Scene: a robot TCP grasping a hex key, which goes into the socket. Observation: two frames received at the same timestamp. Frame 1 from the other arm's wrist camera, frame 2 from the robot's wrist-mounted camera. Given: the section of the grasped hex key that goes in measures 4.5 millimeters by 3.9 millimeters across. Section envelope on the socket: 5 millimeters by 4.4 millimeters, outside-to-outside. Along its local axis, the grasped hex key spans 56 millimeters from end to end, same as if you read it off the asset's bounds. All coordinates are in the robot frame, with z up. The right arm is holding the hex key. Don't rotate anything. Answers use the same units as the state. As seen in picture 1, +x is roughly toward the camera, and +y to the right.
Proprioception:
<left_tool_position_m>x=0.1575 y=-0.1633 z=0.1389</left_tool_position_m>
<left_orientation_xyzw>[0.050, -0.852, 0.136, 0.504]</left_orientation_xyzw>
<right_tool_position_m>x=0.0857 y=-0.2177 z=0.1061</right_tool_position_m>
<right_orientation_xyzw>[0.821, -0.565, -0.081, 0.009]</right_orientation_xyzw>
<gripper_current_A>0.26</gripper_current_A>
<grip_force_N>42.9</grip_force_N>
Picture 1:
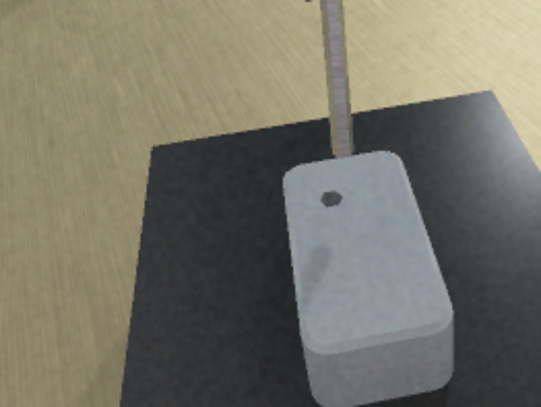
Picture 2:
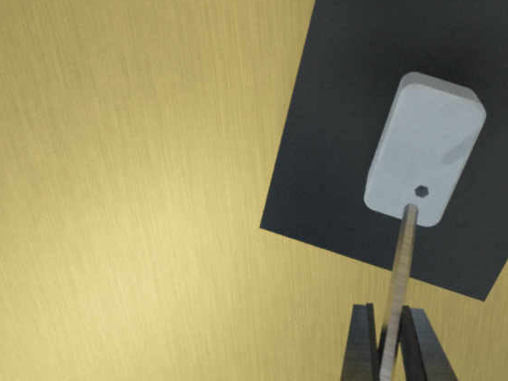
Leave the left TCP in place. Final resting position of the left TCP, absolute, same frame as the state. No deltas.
x=0.1575 y=-0.1633 z=0.1389
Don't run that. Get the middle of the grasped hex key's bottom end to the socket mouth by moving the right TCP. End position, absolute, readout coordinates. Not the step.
x=0.0866 y=-0.2213 z=0.0945
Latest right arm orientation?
[0.821, -0.565, -0.081, 0.009]
